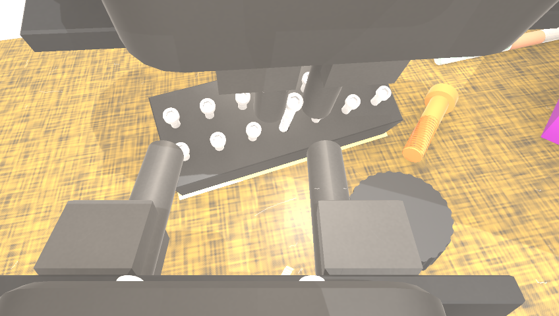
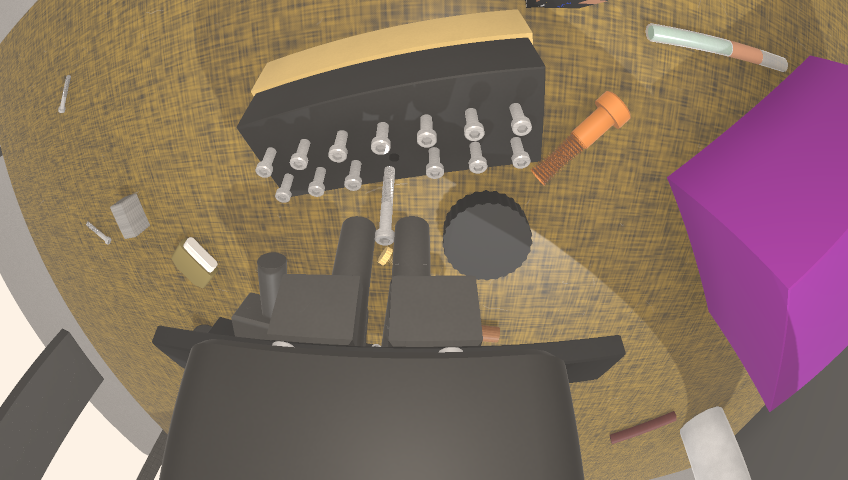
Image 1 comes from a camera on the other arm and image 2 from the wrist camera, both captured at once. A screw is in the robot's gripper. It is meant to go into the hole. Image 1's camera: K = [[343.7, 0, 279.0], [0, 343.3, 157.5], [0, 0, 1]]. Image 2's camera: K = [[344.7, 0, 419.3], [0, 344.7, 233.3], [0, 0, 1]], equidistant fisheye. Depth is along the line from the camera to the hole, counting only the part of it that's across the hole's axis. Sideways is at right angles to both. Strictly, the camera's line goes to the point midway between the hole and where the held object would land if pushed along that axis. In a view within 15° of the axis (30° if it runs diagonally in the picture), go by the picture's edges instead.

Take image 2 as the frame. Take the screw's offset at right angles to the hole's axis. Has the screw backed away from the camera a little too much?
Yes

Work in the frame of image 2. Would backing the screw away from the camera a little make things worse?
Yes

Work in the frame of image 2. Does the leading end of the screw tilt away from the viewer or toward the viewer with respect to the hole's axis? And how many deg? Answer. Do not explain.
0.0°
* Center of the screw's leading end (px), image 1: (283, 127)
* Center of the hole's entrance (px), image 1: (284, 127)
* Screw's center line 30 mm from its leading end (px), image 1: (294, 101)
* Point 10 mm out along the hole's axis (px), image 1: (288, 120)
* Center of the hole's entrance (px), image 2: (394, 157)
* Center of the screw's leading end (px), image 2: (389, 169)
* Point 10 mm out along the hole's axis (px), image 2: (392, 177)
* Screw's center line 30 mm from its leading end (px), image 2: (384, 238)
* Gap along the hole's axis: 4.7 mm
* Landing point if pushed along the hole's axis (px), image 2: (390, 160)
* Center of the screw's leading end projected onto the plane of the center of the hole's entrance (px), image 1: (282, 131)

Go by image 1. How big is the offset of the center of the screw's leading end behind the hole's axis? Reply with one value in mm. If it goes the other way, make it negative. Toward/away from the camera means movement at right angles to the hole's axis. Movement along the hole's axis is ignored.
-2.1
